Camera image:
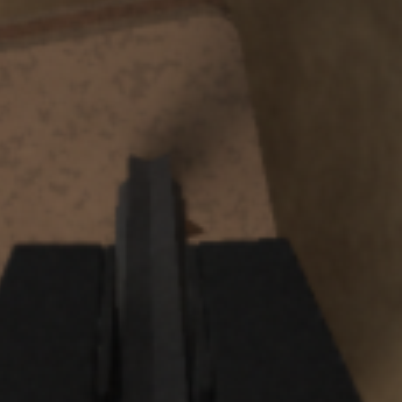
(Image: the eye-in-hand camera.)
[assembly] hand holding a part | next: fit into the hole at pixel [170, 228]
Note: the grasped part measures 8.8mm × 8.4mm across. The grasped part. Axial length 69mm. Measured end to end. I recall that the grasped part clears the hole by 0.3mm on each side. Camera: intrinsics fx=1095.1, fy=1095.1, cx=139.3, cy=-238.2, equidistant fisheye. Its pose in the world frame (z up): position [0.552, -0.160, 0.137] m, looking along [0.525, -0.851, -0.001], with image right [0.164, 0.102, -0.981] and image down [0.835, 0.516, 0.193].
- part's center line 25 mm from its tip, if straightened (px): [151, 256]
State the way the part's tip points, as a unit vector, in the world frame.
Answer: [0.53, -0.85, 0.00]
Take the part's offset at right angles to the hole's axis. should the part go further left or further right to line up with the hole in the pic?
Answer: further right
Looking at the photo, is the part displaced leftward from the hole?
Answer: Yes
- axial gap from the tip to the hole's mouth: 0.1 mm
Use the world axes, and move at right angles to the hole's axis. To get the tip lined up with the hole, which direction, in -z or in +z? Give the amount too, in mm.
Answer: -z, 1.4 mm
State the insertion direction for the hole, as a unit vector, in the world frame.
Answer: [0.53, -0.85, 0.00]
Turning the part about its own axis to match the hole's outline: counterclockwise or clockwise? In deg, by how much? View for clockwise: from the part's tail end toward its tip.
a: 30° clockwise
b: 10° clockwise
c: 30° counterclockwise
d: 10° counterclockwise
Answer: d
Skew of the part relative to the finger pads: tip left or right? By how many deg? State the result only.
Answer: 0°
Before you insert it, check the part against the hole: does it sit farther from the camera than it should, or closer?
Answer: Closer
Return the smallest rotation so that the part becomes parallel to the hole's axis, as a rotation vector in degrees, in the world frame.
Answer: [0, 0, 0]
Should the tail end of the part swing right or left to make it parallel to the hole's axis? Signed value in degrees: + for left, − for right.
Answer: 0
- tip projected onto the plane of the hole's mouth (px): [149, 177]
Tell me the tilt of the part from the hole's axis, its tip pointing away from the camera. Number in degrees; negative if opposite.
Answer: 0
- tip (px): [149, 178]
